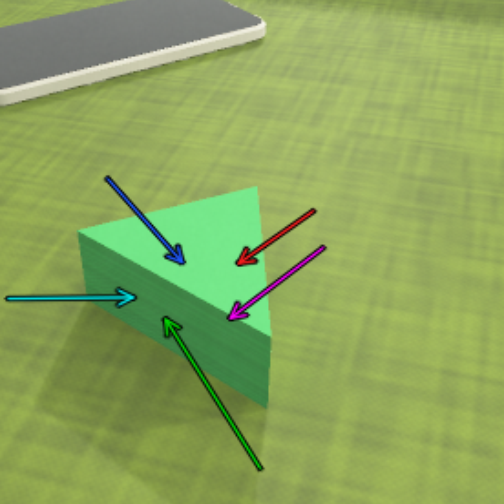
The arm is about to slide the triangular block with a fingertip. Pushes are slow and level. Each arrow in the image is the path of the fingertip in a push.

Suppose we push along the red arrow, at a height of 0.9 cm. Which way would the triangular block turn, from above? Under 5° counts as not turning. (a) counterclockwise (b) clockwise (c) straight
a
